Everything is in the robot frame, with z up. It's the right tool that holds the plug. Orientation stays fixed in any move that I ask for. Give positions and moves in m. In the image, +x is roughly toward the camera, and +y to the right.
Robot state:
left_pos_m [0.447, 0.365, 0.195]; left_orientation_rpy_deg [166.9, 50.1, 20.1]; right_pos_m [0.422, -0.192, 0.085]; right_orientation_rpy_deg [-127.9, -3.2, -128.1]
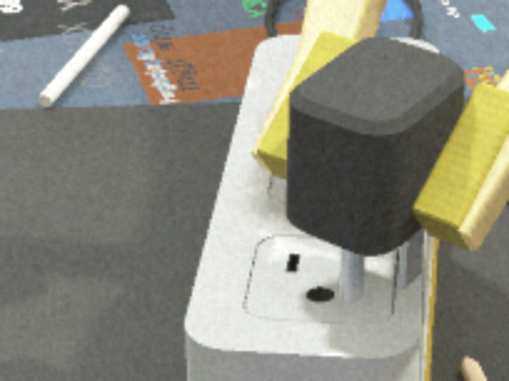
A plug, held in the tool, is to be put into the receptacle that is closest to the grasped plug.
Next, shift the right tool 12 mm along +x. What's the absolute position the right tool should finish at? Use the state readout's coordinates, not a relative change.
[0.434, -0.192, 0.085]

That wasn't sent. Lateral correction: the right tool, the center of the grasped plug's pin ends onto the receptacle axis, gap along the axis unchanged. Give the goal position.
[0.416, -0.200, 0.085]
